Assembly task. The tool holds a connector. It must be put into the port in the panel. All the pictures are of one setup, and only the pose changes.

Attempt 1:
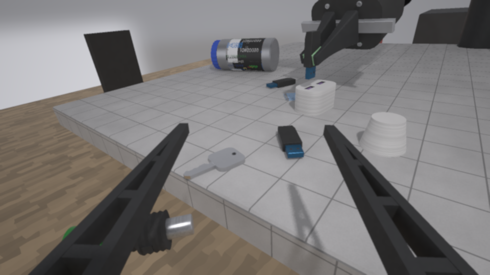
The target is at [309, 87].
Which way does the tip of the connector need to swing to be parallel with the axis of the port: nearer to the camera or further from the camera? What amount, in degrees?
0 degrees

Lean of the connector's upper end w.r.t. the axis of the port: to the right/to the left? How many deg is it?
0 degrees
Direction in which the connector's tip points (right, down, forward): [0.06, 0.88, 0.47]

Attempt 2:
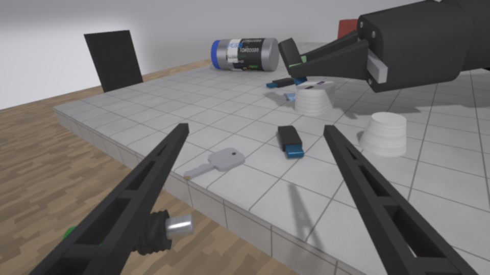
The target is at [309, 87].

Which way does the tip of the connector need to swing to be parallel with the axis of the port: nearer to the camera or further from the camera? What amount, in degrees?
Further, 15 degrees

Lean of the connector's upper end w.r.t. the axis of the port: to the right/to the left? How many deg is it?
Left, 25 degrees
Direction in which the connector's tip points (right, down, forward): [0.40, 0.91, 0.11]

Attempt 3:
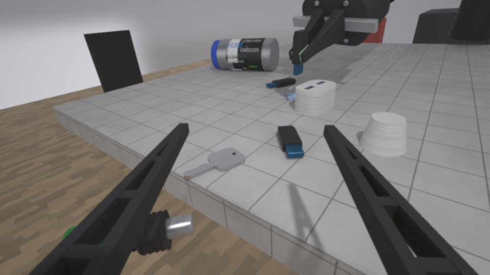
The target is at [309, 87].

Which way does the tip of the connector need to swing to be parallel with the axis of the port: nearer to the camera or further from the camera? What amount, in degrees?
Nearer, 5 degrees

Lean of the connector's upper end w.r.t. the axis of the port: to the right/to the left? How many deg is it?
Right, 2 degrees
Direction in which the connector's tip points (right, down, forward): [0.05, 0.84, 0.54]

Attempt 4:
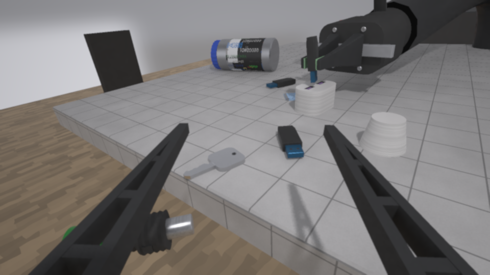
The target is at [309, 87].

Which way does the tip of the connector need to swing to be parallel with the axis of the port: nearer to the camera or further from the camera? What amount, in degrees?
Further, 3 degrees

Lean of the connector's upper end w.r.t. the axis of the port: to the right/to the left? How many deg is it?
Left, 7 degrees
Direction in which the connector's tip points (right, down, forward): [0.16, 0.91, 0.38]

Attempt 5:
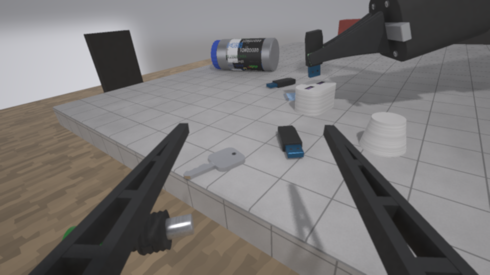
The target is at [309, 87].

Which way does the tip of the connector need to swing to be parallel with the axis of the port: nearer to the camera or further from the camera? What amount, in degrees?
Nearer, 7 degrees

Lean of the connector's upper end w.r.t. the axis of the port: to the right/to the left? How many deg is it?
Left, 4 degrees
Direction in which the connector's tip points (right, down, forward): [0.17, 0.83, 0.54]

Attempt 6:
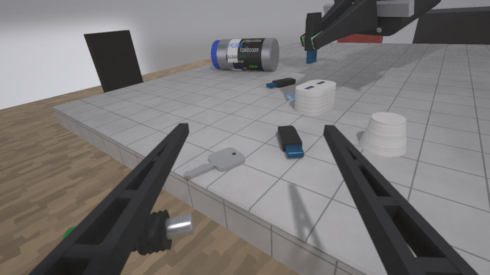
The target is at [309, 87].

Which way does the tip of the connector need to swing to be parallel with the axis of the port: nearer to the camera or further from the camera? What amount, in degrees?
0 degrees

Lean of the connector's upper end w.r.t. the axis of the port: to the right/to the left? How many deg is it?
0 degrees
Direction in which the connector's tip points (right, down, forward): [0.07, 0.88, 0.46]

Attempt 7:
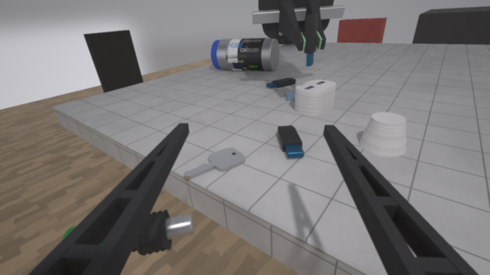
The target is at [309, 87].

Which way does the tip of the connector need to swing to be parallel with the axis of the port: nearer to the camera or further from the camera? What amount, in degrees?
Further, 2 degrees

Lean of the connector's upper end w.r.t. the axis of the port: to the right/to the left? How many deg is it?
Left, 1 degree
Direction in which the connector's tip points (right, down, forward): [0.07, 0.90, 0.42]

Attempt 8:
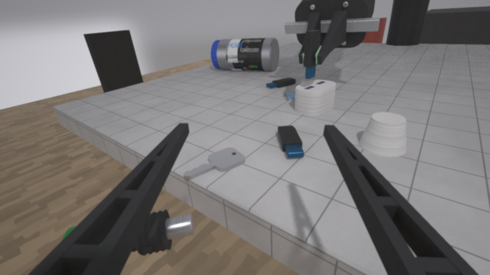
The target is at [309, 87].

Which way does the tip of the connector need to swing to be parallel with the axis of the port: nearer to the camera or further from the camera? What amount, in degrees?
0 degrees

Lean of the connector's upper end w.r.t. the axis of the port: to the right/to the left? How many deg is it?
0 degrees
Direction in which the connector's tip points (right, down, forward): [0.07, 0.88, 0.46]
